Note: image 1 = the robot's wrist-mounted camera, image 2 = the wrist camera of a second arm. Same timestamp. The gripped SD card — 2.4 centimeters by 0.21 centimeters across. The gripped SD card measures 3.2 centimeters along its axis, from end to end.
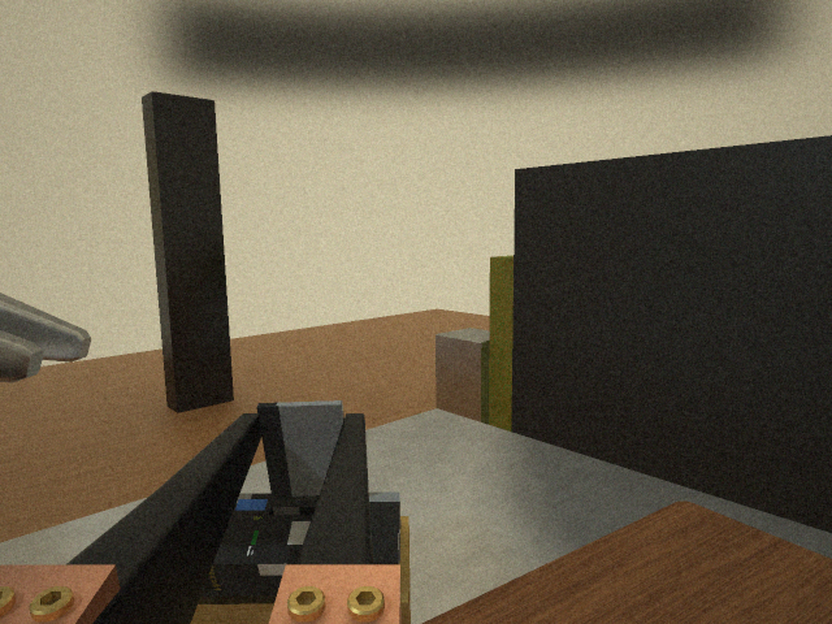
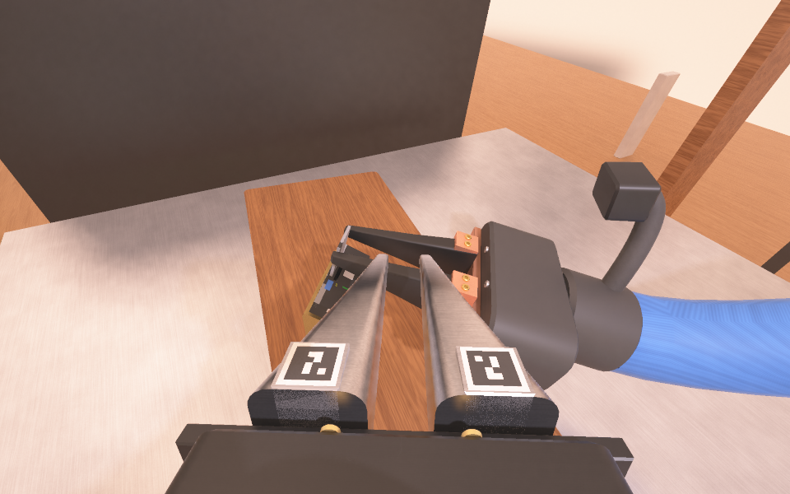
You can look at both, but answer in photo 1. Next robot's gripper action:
Swing the gripped SD card's tail end 8.0° towards the camera, pivoting on its leading end. Shift the gripped SD card 1 mm left and 4 mm towards the camera. Then push it straight in.
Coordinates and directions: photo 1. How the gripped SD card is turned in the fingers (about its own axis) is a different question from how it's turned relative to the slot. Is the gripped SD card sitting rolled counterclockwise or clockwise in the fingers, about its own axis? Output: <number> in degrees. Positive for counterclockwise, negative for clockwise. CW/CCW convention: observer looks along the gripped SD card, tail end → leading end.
-0.3
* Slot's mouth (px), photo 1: [310, 510]
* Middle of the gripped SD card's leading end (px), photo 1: [311, 493]
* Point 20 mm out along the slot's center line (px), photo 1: [303, 462]
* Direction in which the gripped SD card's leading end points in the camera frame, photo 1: [0.04, 0.92, 0.39]
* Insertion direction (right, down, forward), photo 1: [0.02, 0.86, 0.51]
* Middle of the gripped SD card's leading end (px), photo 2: [336, 264]
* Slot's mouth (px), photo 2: [340, 268]
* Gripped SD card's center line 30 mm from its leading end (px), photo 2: [343, 238]
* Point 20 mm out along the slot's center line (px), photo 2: [349, 253]
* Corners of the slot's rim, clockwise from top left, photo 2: [343, 257], [346, 258], [336, 281], [333, 279]
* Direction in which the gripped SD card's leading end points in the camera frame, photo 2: [-0.30, 0.65, 0.70]
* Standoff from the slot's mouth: 2 mm
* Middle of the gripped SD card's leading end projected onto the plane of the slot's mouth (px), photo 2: [335, 266]
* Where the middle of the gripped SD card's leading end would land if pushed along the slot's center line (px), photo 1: [312, 499]
